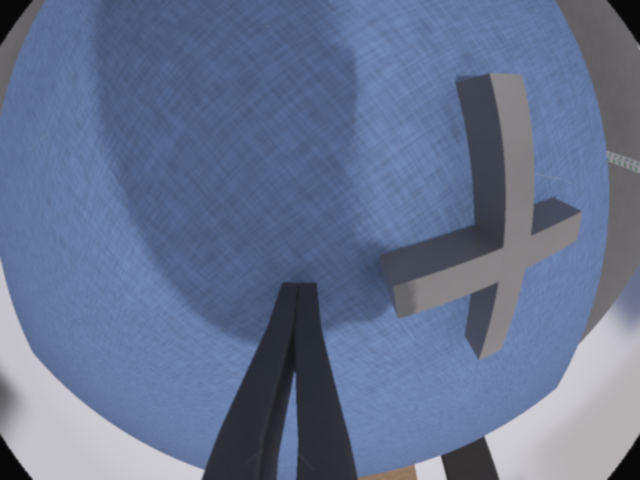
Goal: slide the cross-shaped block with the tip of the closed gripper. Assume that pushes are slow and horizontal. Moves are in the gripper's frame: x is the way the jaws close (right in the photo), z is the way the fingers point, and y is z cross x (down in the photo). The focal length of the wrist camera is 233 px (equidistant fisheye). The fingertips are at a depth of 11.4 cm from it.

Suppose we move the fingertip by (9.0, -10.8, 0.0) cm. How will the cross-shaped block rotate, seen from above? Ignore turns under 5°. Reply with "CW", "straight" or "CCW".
CW

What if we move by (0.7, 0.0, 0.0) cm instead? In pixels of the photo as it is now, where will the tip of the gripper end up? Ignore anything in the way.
(314, 300)

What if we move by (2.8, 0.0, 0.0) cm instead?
(356, 299)

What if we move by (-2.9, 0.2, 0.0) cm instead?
(245, 301)
